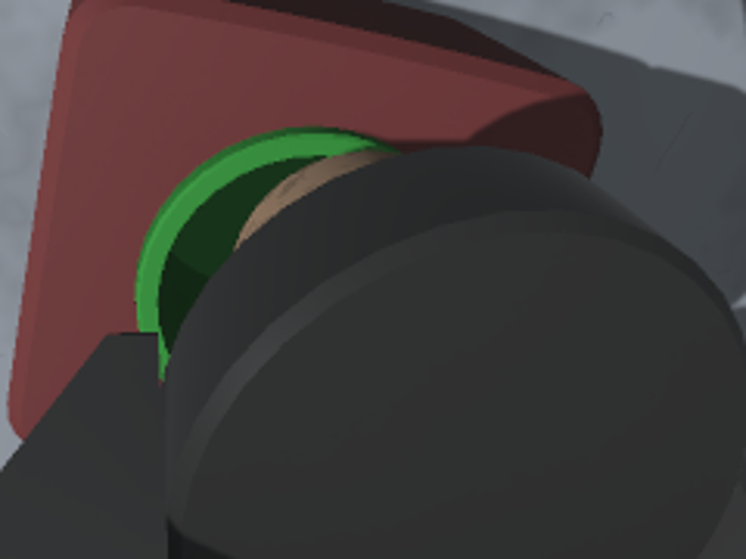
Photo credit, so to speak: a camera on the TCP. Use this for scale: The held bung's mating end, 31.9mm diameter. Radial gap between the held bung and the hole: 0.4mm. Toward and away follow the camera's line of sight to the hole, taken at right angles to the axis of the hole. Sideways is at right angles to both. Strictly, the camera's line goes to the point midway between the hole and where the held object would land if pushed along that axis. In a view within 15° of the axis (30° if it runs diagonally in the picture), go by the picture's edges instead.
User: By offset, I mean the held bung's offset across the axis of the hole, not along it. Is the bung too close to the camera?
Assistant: Yes.
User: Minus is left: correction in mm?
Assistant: -6.0 mm
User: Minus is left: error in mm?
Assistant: 6.0 mm
